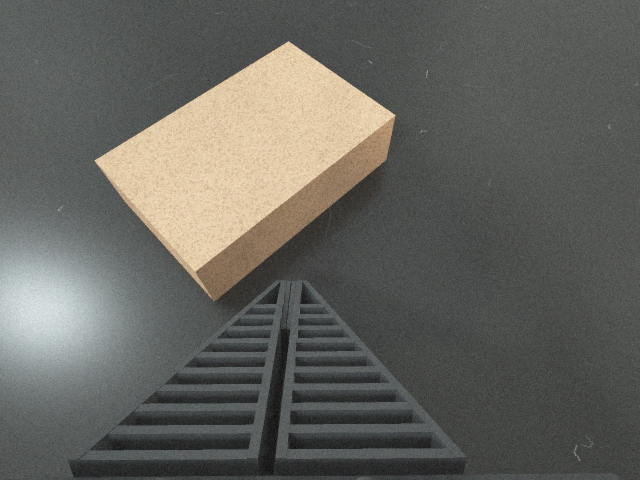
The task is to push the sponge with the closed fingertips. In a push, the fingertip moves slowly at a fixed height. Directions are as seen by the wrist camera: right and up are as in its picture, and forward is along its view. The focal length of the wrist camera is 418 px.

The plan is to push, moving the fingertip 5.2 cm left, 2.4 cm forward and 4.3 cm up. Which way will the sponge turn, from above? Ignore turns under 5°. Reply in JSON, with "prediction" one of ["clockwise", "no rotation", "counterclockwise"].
{"prediction": "clockwise"}
